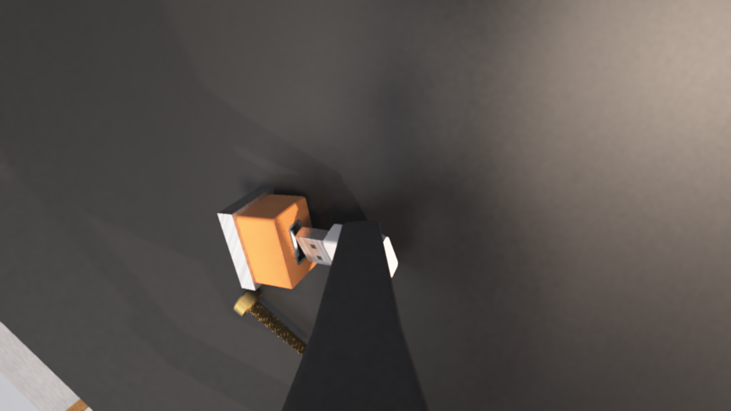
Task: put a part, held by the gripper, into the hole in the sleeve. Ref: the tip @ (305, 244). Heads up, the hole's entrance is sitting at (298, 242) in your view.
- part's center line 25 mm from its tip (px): (374, 255)
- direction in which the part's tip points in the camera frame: [-0.86, -0.09, 0.50]
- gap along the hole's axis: 2.2 mm
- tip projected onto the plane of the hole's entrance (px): (299, 243)
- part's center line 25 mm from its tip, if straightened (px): (376, 253)
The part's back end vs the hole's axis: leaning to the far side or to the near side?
near side
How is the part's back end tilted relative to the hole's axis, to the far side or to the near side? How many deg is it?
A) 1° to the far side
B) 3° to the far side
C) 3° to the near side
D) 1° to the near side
C
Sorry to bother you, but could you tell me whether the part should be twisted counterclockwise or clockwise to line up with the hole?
Clockwise
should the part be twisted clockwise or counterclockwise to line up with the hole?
clockwise
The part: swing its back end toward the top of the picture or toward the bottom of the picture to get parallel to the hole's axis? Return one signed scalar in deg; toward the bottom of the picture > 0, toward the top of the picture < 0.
-2
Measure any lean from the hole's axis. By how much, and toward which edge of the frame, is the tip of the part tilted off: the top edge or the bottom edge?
2° toward the top edge
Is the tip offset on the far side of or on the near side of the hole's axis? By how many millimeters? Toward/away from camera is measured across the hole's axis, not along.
far side, 0.6 mm
